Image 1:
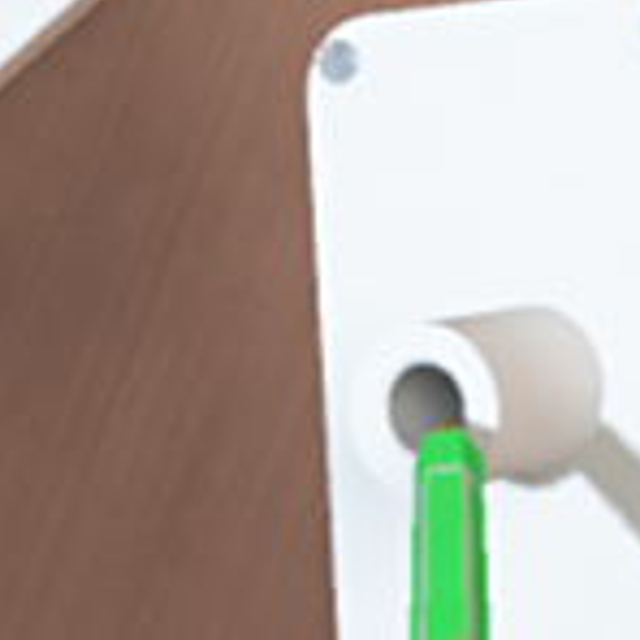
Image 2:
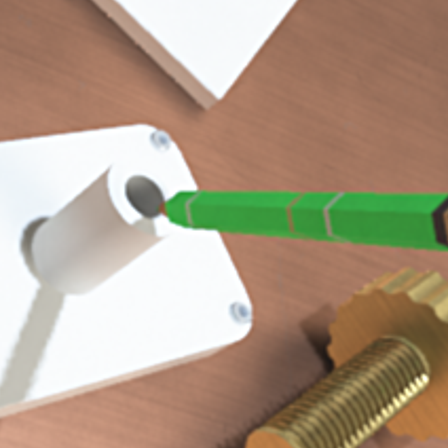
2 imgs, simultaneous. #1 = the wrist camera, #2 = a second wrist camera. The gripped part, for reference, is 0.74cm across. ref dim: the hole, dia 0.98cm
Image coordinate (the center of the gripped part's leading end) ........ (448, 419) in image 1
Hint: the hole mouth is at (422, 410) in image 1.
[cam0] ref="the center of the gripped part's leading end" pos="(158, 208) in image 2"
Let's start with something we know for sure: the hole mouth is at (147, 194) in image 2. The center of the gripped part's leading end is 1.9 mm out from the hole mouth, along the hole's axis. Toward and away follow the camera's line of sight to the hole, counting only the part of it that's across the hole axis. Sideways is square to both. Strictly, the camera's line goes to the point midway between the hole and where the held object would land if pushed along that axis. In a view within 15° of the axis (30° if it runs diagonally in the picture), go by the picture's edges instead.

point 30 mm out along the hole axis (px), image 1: (286, 443)
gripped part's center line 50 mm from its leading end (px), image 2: (295, 215)
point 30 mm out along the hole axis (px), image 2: (240, 119)
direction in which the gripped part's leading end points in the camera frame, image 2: [-0.28, 0.06, 0.96]
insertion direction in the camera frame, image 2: [-0.46, 0.50, 0.73]
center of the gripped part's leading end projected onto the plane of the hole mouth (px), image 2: (152, 212)
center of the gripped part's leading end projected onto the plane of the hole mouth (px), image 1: (455, 417)
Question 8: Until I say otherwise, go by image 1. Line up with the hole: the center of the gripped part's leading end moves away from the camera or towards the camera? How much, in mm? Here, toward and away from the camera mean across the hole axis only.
away, 3.9 mm
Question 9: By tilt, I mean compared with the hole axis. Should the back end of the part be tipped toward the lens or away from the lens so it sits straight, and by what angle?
Away from the lens, 22°
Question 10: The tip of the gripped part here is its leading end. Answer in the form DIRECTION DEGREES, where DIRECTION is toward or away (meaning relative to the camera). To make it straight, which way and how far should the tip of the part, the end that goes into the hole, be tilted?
toward 22
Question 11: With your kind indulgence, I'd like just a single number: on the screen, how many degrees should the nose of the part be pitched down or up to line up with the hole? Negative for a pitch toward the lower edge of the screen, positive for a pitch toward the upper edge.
-22°
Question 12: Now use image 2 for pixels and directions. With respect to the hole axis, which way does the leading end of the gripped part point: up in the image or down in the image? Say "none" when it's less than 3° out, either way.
up
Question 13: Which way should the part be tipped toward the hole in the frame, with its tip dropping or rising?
dropping
